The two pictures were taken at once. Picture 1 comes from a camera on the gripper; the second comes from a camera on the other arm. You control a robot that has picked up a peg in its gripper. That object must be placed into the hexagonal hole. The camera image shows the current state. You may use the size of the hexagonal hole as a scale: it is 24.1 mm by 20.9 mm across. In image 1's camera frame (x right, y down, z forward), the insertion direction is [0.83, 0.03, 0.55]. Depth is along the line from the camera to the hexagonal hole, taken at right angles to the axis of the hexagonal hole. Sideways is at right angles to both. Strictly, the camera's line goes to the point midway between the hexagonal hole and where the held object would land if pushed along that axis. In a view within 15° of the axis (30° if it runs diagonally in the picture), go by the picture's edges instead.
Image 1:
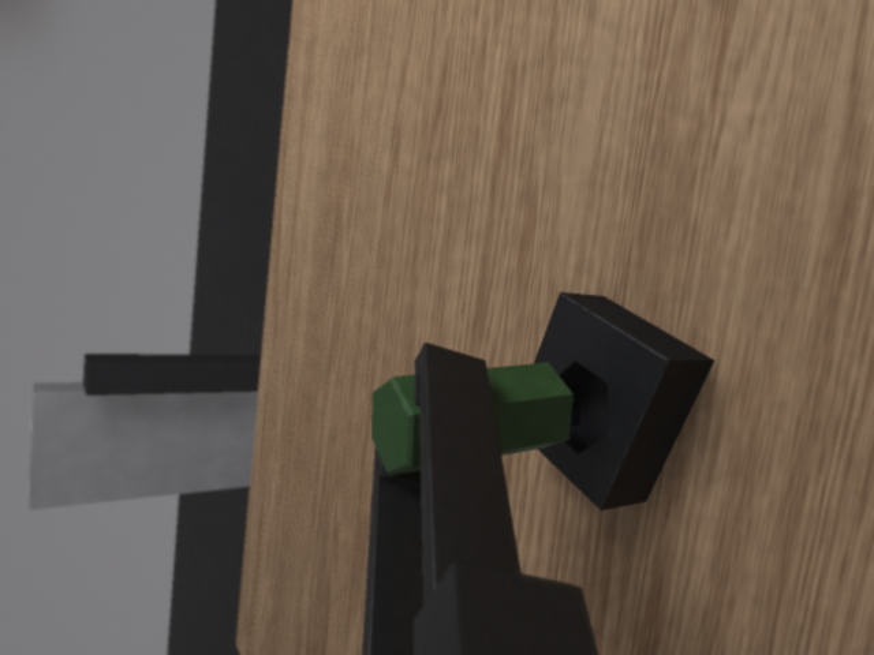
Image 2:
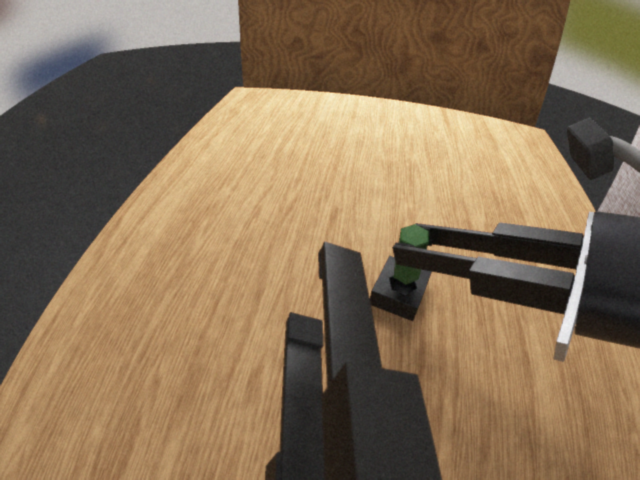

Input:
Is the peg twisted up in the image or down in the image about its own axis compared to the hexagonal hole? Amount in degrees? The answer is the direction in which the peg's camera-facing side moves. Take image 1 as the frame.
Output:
down, 13°
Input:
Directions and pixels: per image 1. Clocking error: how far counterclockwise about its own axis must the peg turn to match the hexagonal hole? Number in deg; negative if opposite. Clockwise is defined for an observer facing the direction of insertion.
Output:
13
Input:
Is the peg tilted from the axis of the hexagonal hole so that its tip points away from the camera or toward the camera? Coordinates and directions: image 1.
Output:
toward
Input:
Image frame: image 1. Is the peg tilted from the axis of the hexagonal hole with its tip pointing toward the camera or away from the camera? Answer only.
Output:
toward
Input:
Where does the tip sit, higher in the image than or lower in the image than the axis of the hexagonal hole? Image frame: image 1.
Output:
higher
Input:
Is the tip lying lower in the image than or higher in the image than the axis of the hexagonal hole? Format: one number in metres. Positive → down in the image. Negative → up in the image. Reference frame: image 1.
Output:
-0.0008
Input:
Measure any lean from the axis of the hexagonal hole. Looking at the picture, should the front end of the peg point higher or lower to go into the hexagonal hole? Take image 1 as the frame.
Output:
lower
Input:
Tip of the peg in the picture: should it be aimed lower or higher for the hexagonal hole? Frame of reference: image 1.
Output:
lower
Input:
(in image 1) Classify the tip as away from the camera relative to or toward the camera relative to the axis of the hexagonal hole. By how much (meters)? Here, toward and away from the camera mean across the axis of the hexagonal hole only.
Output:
toward, 0.0006 m
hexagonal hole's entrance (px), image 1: (576, 407)
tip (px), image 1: (547, 405)
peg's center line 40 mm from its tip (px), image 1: (407, 424)
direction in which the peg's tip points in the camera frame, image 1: [0.87, -0.04, 0.50]
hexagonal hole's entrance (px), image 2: (403, 283)
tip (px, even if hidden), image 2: (406, 273)
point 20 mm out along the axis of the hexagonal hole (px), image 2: (407, 266)
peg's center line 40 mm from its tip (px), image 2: (413, 239)
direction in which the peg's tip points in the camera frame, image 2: [0.03, 0.66, 0.75]
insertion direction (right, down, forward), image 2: [-0.03, 0.71, 0.70]
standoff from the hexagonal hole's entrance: 0.0112 m
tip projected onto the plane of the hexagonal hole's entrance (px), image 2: (403, 282)
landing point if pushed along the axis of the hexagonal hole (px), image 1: (577, 404)
